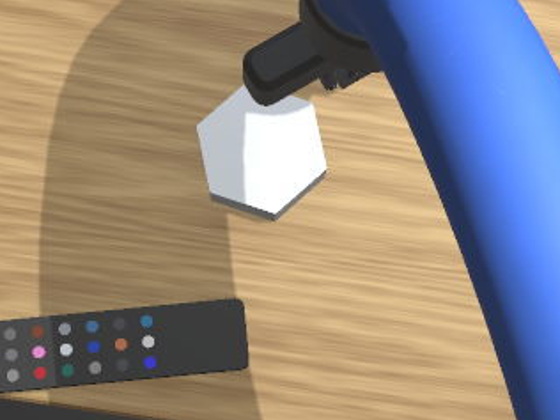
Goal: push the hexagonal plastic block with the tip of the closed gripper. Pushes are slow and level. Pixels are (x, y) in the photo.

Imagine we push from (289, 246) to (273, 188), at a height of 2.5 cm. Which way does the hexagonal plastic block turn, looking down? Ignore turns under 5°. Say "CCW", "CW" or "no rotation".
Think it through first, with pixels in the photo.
In the photo, it goes mostly up.
The center of mass is at (261, 152).
The push's line passes through the center of mass.
Pushing up, through the center of mass, slides it with almost no turn.
Answer: no rotation
